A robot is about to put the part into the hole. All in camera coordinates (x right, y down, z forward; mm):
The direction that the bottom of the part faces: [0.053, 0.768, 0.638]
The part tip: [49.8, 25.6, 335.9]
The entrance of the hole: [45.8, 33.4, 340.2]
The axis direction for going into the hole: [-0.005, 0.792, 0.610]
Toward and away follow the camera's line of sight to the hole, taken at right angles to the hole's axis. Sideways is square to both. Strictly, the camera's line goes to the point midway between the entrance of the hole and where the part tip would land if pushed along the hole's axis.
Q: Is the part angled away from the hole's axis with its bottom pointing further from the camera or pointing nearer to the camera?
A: further

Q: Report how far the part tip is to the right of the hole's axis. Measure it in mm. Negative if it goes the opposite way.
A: 4

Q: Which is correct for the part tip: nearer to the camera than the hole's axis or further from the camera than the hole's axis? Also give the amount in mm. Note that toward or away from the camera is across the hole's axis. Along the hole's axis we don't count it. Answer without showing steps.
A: 2 mm further

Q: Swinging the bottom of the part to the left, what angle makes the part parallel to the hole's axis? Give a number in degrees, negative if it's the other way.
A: 3
